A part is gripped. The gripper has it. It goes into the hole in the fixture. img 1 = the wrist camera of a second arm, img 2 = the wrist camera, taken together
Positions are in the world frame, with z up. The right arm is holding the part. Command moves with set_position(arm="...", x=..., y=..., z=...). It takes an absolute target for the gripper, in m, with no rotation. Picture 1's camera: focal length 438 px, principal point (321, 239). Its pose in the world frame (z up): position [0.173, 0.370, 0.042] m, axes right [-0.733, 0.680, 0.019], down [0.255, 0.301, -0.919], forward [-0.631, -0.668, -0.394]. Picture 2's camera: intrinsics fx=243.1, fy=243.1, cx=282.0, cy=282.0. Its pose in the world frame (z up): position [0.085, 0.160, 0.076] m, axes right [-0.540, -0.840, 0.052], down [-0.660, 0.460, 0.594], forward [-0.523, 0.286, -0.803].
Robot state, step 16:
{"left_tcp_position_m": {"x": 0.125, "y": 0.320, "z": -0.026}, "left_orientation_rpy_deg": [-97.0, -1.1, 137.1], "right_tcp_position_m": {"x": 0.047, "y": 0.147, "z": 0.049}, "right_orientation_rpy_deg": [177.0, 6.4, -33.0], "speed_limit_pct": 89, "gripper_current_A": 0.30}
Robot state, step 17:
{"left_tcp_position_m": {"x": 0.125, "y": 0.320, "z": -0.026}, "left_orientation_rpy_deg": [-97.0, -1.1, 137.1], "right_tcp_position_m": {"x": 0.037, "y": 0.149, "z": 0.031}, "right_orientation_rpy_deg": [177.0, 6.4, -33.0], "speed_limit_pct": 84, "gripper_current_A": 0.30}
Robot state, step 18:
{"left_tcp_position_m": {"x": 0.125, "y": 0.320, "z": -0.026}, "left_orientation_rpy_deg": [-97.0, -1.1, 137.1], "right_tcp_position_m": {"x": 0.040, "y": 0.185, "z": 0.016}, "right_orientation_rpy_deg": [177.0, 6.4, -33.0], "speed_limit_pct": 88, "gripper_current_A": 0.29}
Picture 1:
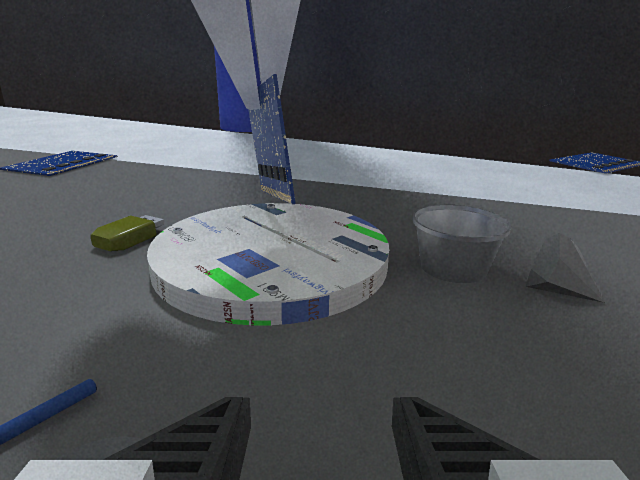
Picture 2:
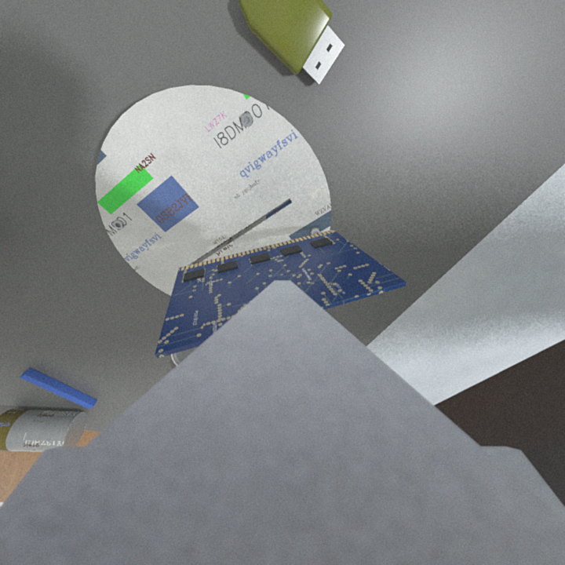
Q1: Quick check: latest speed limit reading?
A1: 88%
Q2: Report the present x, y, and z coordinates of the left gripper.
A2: {"x": 0.125, "y": 0.320, "z": -0.026}
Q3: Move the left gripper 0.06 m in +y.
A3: set_position(arm="left", x=0.125, y=0.380, z=-0.026)
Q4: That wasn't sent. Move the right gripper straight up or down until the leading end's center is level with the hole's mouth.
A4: set_position(arm="right", x=0.040, y=0.185, z=0.000)
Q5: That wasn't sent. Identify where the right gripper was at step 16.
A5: {"x": 0.047, "y": 0.147, "z": 0.049}
